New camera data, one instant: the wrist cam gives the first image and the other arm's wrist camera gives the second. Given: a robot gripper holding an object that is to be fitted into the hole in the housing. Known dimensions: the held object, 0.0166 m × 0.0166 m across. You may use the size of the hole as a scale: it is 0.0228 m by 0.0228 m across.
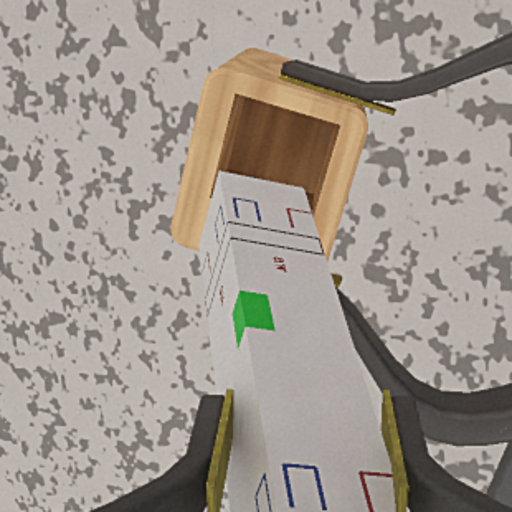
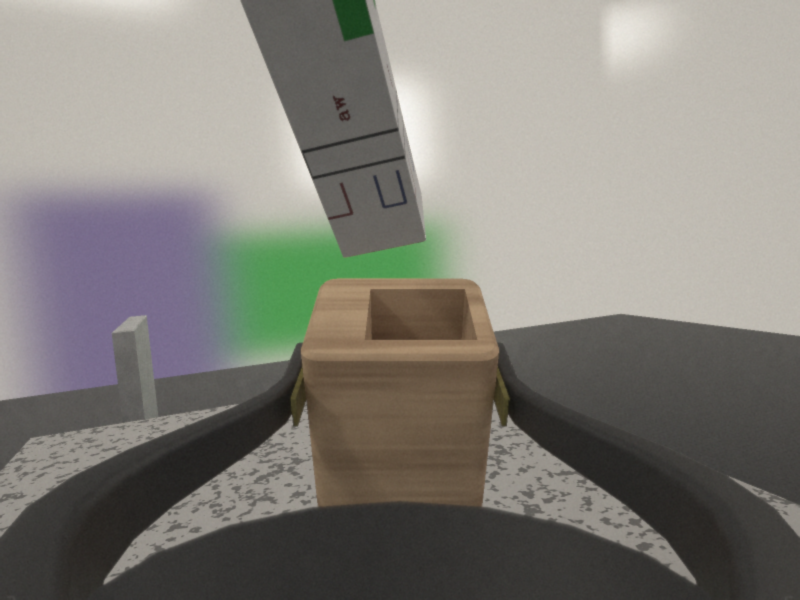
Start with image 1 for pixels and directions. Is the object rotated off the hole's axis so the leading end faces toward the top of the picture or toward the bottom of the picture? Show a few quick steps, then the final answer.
Leading end at [250, 215]
50 mm back along its center line: [286, 387]
If it were straight, that would be at [217, 301]
The difference has a component of 93.3 px toward the bottom of the picture
At about 6.34 px/mm, that's 93.3 / 6.34 = 14.7 mm
Its back end leans asin(14.7 / 50) = 17° that way, so its leading end points toward the top of the picture
=> up

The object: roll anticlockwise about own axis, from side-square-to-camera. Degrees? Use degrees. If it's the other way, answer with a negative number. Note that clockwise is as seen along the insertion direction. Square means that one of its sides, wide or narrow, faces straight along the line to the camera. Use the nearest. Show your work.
Across its leading end, its midline runs from [212, 208] to [287, 222]
Square to the camera, that would run from [212, 222] to [288, 207]
So it's rolled about 25° clockwise
=> -25

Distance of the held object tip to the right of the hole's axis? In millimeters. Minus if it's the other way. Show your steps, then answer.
Leading end at [250, 215], hole at [273, 162]
Gap along the axis ≈ 19.4 mm
Pushed straight in, it lands at [258, 193]
Its miss has a component of 15.9 px to the left
Scale that way ≈ 4.67 px/mm
Offset = 15.9 / 4.67 = 3.4 mm
=> -3.4

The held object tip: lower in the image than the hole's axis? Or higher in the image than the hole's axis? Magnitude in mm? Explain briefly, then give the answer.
Leading end at [250, 215], hole at [273, 162]
Gap along the axis ≈ 19.4 mm
Pushed straight in, it lands at [258, 193]
Its miss has a component of 31.1 px toward the bottom of the picture
Scale that way ≈ 4.67 px/mm
Offset = 31.1 / 4.67 = 6.7 mm
=> 6.7 mm lower

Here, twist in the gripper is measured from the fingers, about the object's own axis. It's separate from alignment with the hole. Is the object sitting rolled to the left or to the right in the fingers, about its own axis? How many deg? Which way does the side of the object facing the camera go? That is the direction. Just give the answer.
17° right

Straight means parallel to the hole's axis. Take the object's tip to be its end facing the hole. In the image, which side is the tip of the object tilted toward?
Left
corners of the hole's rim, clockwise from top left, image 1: [235, 93], [340, 125], [310, 227], [209, 198]
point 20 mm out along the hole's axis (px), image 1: [266, 181]
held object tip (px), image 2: [385, 227]
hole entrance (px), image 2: [419, 312]
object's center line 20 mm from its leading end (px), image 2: [357, 138]
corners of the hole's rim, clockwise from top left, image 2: [370, 289], [464, 289], [477, 339], [364, 339]
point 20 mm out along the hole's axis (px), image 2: [420, 226]
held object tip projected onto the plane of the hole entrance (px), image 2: [386, 309]

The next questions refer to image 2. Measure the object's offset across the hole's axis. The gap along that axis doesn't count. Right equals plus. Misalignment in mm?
-7.4 mm

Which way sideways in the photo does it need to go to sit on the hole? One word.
right
